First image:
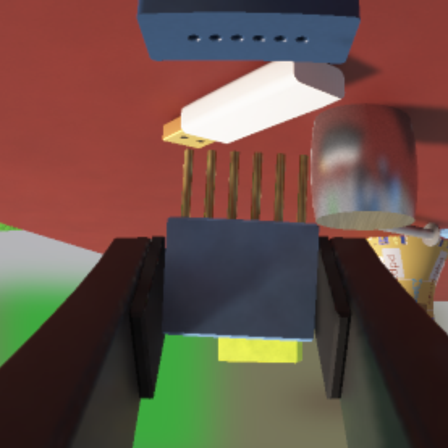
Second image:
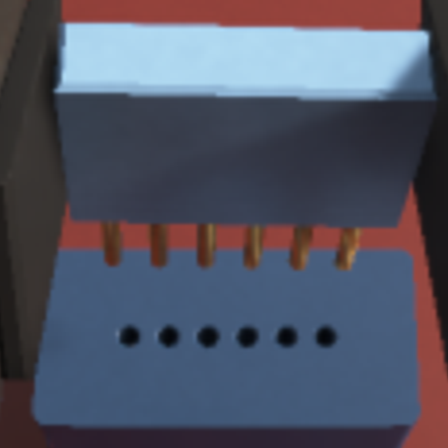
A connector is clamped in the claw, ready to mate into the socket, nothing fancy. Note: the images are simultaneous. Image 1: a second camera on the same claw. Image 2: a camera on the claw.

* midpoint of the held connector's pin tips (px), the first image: (246, 152)
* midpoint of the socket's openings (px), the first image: (248, 38)
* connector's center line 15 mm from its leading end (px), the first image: (240, 287)
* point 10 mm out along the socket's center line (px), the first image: (247, 115)
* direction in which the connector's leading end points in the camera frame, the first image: [0.05, -1.00, -0.03]
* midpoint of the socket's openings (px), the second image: (226, 336)
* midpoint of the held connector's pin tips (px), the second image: (228, 261)
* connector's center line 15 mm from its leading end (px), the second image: (241, 122)
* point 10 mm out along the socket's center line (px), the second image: (227, 286)
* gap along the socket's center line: 14.5 mm
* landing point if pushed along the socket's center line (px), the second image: (226, 336)
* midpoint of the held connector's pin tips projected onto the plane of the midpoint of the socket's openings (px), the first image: (248, 38)
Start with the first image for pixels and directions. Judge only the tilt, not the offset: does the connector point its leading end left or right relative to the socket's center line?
right
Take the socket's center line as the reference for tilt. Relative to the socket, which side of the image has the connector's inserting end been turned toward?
Right
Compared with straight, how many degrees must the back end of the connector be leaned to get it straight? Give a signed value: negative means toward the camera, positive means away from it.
-5°
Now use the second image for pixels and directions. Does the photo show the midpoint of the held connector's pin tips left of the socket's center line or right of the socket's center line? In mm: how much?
0.0 mm
